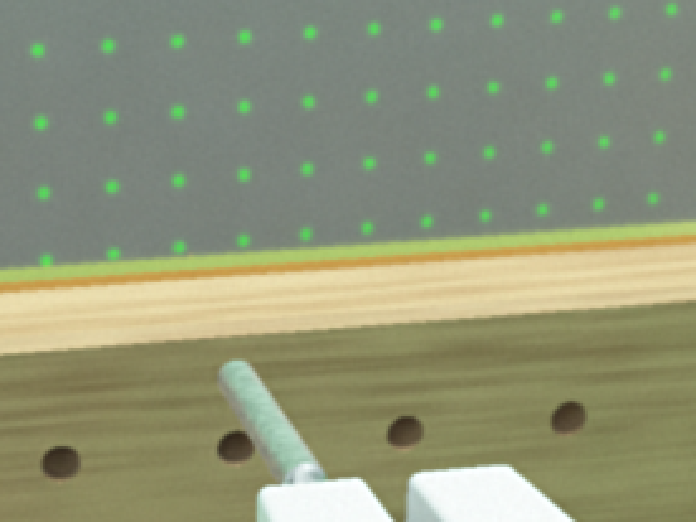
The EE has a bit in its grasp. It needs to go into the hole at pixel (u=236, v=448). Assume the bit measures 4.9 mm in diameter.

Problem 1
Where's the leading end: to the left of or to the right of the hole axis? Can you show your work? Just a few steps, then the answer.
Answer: Leading end at [234, 377], hole at [236, 448]
Gap along the axis ≈ 10.1 mm
Pushed straight in, it lands at [217, 350]
Its miss has a component of 21.9 px left
Scale that way ≈ 7.11 px/mm
Offset = 21.9 / 7.11 = 3.1 mm
Answer: Left
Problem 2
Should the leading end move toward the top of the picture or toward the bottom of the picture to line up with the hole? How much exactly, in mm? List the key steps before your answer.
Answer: Leading end at [234, 377], hole at [236, 448]
Gap along the axis ≈ 10.1 mm
Pushed straight in, it lands at [217, 350]
Its miss has a component of 99.5 px toward the top of the picture
Scale that way ≈ 6.77 px/mm
Offset = 99.5 / 6.77 = 14.7 mm
Answer: Down, 14.7 mm
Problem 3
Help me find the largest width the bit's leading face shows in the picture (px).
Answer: 30 px
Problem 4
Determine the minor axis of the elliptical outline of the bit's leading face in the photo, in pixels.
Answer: 27 px
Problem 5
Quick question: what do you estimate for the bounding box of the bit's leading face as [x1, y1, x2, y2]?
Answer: [220, 362, 249, 391]
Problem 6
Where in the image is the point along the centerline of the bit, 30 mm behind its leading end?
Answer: [299, 476]
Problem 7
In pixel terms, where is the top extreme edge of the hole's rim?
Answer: [236, 430]
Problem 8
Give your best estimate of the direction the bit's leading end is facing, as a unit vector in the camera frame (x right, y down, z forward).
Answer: [-0.15, -0.31, 0.94]
